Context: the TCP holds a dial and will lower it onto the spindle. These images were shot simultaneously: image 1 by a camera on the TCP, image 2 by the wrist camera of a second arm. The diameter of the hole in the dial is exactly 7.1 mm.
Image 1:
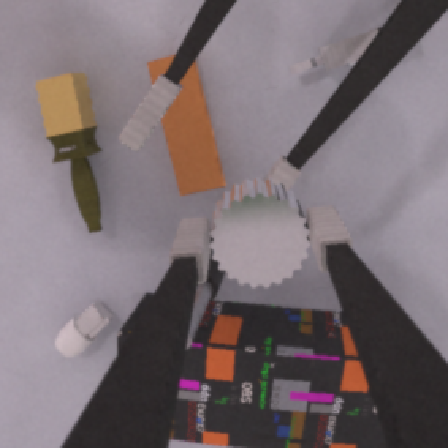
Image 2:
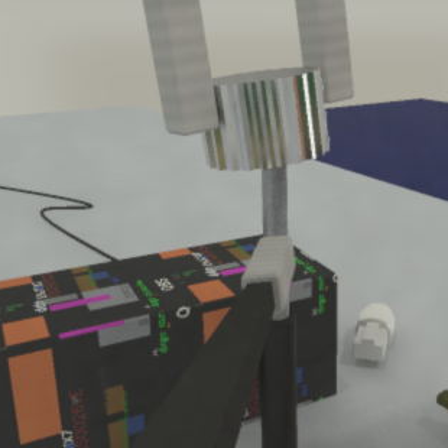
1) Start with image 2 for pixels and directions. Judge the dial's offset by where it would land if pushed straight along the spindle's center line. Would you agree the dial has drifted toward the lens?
Yes
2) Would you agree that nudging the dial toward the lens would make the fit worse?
Yes
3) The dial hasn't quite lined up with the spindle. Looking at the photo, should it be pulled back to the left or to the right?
It should be pulled back to the right.
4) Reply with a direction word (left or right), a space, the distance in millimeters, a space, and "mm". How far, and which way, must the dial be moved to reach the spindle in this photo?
right 1 mm
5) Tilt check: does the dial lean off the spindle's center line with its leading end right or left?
Right
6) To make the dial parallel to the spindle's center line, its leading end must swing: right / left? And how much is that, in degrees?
Left, 7 degrees
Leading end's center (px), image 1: [258, 221]
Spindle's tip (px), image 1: [180, 340]
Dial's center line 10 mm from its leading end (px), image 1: [259, 235]
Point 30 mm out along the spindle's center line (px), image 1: [157, 392]
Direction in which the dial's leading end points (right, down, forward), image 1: [0.05, -0.25, 0.97]
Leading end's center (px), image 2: [268, 155]
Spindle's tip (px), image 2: [274, 166]
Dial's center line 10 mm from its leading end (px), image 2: [260, 101]
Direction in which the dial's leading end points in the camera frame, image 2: [0.11, 0.96, 0.27]
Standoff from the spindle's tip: 14 mm
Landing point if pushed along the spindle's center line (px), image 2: [269, 224]
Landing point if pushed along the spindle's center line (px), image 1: [261, 209]
